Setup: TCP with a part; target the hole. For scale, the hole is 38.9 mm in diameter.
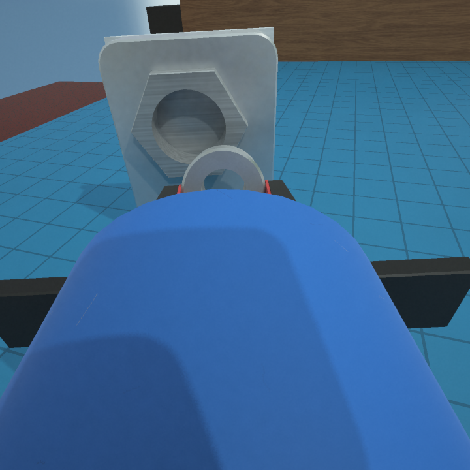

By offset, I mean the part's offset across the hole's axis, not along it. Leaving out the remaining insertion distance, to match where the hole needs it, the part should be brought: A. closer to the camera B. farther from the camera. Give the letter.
A
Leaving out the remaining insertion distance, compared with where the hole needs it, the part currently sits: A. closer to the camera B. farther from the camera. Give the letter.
B
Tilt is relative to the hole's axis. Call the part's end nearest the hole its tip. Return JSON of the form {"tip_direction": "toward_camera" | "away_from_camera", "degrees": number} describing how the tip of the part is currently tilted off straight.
{"tip_direction": "away_from_camera", "degrees": 17}
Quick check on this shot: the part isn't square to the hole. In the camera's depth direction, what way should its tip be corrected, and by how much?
Toward the camera, 17°
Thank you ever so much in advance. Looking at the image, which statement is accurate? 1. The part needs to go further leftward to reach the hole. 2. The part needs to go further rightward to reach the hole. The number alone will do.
1
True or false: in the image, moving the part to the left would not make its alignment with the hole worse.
True
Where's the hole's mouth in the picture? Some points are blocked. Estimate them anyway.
(189, 129)
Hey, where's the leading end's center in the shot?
(224, 183)
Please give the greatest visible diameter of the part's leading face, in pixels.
75 px
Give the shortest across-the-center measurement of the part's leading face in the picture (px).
74 px
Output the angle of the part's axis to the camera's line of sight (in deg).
10°
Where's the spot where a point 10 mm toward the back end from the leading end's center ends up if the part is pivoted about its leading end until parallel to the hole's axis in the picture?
(224, 193)
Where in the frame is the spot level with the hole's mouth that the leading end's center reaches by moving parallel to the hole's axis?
(223, 160)
